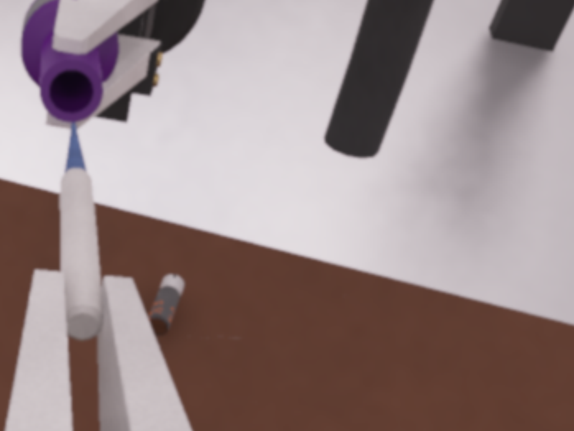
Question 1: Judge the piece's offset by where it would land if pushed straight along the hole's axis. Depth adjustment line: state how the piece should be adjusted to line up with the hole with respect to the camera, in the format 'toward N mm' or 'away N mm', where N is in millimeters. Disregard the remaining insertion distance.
away 2 mm
